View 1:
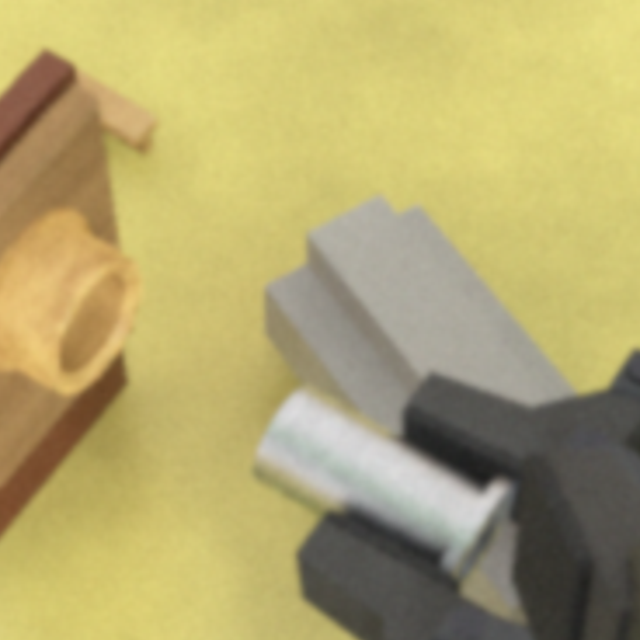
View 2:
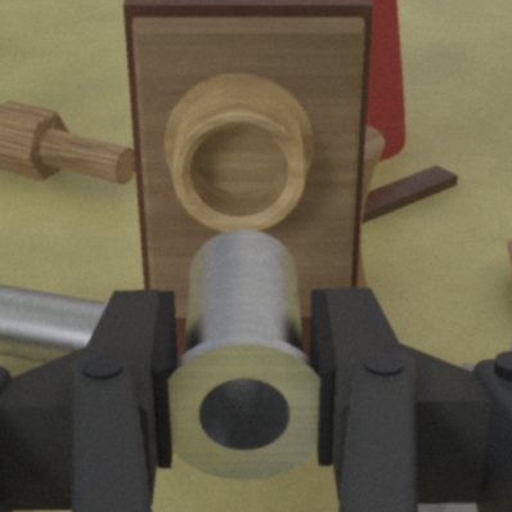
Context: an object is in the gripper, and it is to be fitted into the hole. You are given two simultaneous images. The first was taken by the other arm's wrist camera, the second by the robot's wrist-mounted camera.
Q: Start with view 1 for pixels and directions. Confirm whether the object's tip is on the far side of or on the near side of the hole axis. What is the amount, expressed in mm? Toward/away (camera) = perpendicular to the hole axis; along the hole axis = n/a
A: 0 mm
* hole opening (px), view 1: (98, 328)
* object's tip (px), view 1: (283, 433)
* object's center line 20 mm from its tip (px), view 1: (399, 501)
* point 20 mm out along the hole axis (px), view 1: (206, 391)
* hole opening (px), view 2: (239, 176)
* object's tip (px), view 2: (243, 277)
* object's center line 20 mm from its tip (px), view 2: (244, 354)
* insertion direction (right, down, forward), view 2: [-0.04, -0.59, 0.81]
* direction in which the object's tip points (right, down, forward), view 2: [-0.04, -0.59, 0.81]
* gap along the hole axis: 33 mm
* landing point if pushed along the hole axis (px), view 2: (242, 177)
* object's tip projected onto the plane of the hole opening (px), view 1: (100, 326)
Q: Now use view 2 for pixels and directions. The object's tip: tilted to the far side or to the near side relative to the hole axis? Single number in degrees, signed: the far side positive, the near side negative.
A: 0.0
